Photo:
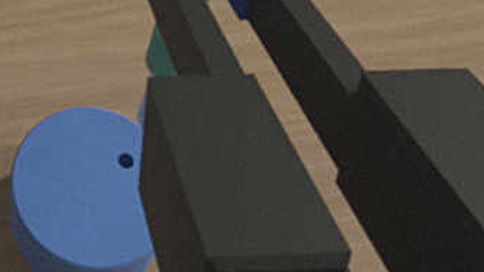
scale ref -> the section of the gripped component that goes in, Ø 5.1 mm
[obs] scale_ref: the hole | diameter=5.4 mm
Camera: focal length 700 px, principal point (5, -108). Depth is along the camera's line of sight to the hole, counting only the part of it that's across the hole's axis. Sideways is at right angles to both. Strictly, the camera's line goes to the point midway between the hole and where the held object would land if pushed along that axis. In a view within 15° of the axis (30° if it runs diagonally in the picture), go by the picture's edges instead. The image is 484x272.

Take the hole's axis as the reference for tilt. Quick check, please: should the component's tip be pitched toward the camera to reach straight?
Yes
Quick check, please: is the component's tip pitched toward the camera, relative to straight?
No
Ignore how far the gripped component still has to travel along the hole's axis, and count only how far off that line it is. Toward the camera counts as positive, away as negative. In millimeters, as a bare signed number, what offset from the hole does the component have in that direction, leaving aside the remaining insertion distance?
3.0
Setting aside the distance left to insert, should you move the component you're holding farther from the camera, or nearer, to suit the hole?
Farther
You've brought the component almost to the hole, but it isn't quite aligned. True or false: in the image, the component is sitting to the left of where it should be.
False
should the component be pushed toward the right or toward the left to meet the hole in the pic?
toward the left
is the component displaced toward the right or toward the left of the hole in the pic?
toward the right
